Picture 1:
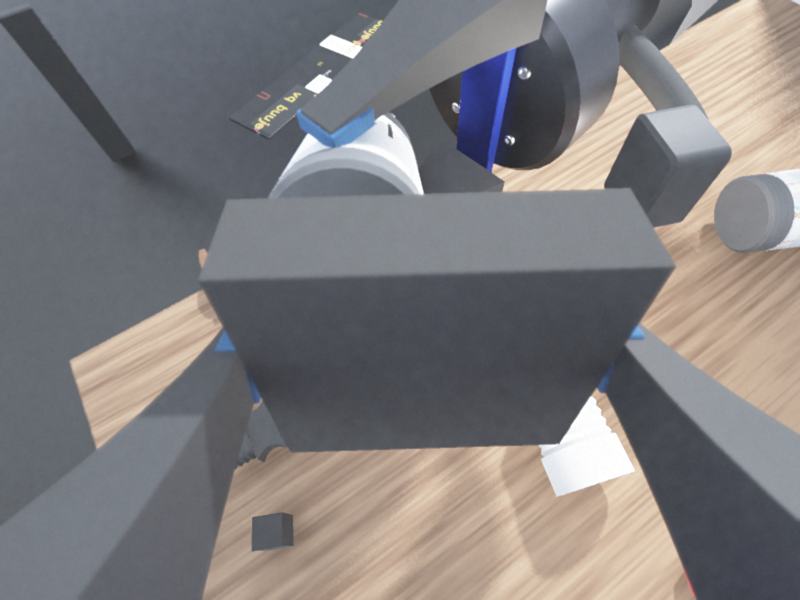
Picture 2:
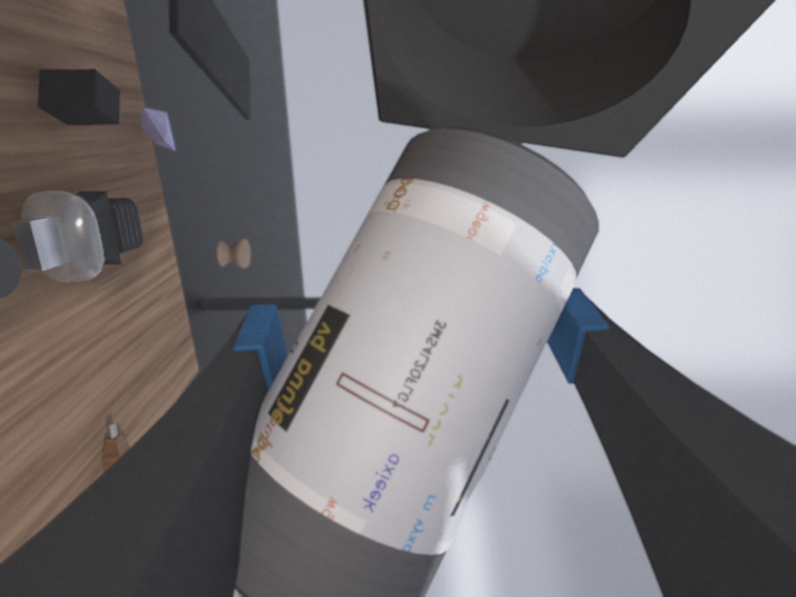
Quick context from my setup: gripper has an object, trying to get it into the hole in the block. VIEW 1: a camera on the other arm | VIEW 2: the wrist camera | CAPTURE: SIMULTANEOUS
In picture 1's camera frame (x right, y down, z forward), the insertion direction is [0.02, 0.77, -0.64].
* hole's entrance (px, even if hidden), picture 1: (421, 314)
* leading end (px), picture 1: (345, 248)
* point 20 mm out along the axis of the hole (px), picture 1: (418, 261)
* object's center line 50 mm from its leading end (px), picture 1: (354, 192)
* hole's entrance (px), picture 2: (522, 45)
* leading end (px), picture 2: (498, 191)
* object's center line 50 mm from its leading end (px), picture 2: (407, 368)
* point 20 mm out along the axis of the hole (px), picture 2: (509, 129)
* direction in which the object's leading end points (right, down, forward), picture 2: [0.47, -0.88, 0.13]
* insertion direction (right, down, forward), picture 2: [0.18, -0.97, 0.17]
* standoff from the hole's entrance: 24 mm
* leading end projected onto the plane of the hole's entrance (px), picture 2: (511, 107)
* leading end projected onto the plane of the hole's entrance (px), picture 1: (340, 311)
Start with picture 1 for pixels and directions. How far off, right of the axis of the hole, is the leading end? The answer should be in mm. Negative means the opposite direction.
-22
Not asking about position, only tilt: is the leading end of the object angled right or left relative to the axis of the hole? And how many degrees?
0°
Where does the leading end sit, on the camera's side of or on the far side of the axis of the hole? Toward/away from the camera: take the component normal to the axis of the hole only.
camera's side
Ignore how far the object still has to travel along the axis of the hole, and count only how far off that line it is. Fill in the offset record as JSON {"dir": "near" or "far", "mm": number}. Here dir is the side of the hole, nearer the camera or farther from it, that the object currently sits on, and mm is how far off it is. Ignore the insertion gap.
{"dir": "near", "mm": 1}
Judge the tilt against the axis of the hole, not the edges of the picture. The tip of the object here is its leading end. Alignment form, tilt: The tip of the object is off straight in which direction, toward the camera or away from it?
The tip is off straight by 18° toward the camera.
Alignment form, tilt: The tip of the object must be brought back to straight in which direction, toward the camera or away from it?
The tip must be brought back 18° away from the camera.
